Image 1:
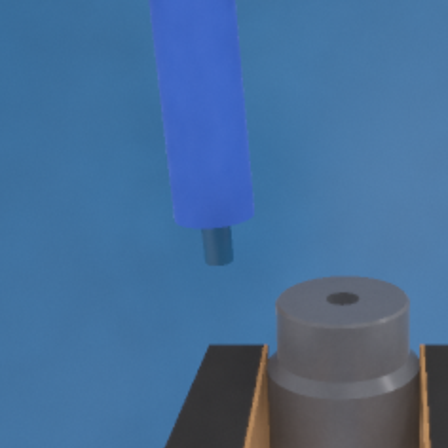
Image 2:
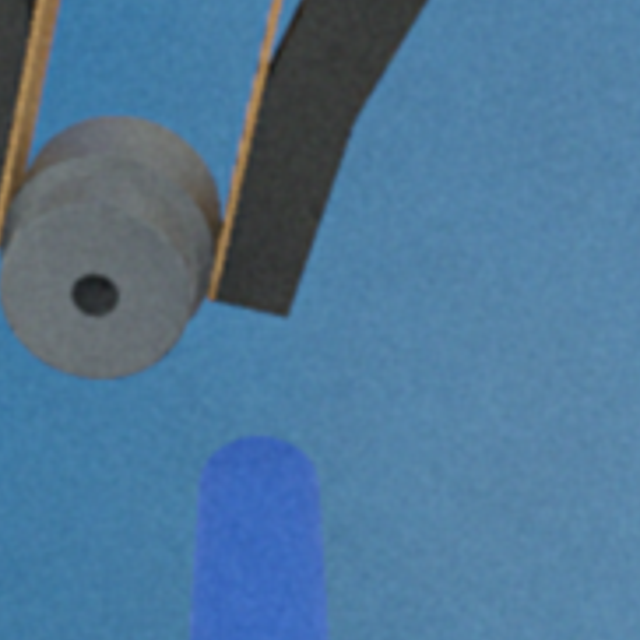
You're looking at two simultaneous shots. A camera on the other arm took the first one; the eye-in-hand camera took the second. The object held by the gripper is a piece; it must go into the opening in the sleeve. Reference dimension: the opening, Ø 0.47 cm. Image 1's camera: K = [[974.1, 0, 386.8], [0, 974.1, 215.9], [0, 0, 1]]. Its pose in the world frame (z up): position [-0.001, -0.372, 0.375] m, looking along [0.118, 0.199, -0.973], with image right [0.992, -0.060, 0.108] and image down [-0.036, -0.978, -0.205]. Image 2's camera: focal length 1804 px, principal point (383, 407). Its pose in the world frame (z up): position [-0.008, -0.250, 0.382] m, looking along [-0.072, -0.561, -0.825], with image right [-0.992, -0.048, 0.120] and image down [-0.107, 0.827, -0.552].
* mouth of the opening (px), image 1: (342, 298)
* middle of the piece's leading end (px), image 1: (219, 261)
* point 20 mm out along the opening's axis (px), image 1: (340, 158)
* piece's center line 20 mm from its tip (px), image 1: (206, 131)
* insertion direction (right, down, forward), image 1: [0.00, 0.96, 0.30]
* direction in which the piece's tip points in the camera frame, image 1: [0.04, 0.95, 0.31]
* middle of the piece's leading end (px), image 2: (259, 454)
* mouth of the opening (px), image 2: (95, 295)
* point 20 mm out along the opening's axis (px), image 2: (65, 387)
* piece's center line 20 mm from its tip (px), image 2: (259, 559)
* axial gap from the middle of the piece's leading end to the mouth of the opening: 0.9 mm
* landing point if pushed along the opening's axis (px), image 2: (259, 449)
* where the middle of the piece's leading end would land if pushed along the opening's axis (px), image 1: (219, 267)

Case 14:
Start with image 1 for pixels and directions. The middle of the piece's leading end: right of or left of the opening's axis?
left

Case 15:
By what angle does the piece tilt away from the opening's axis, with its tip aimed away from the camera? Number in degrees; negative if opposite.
0

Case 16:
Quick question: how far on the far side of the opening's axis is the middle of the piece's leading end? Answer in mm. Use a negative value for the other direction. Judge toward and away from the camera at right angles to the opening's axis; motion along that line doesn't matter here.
14.9

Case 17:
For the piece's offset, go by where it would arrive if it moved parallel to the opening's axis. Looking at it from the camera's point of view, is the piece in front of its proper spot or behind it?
behind

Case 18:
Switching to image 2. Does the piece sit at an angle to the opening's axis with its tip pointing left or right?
left
